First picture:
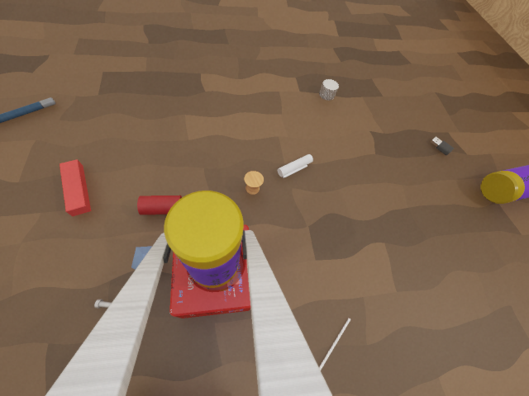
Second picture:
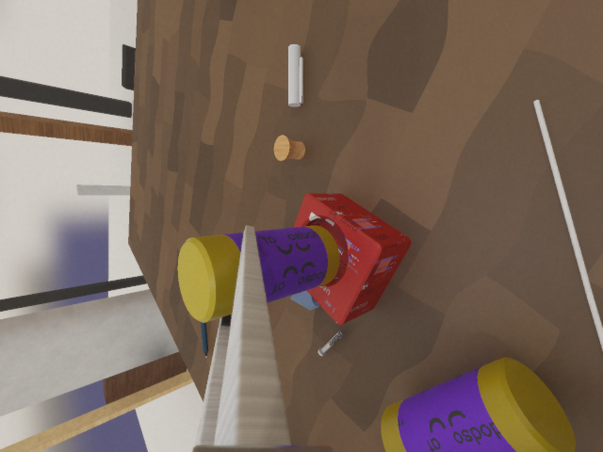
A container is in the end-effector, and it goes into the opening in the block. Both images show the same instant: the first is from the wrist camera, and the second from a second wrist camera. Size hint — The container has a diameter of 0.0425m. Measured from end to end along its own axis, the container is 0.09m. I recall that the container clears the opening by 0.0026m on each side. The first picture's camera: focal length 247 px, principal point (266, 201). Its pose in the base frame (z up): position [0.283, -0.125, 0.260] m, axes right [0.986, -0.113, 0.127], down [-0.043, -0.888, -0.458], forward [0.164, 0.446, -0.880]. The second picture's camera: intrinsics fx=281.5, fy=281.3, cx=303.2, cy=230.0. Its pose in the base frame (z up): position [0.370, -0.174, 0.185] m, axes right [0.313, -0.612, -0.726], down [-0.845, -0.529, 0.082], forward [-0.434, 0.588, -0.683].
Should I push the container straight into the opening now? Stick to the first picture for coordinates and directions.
Yes. It's lined up and straight, so slide it straight in.

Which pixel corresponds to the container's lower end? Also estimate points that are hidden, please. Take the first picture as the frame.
(214, 262)

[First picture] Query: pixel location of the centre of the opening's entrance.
(216, 261)

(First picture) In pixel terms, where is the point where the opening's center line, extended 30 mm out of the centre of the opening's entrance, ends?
(214, 251)

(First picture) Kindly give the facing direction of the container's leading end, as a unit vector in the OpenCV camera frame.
[-0.13, 0.46, 0.88]

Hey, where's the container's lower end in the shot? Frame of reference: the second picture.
(318, 254)

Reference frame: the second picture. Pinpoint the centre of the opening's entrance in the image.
(320, 251)

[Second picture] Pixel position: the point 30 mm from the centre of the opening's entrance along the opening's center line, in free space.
(288, 257)

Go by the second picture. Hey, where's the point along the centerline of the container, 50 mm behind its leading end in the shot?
(259, 266)

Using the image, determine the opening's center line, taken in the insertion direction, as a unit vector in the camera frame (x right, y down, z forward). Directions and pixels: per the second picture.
[0.73, -0.08, 0.68]

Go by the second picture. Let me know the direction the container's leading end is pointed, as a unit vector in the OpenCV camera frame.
[0.73, -0.08, 0.68]

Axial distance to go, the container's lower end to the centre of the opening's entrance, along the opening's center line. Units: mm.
2 mm

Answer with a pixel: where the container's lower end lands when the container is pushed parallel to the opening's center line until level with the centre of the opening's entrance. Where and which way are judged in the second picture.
(320, 254)

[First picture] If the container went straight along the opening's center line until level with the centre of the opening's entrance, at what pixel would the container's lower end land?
(214, 263)
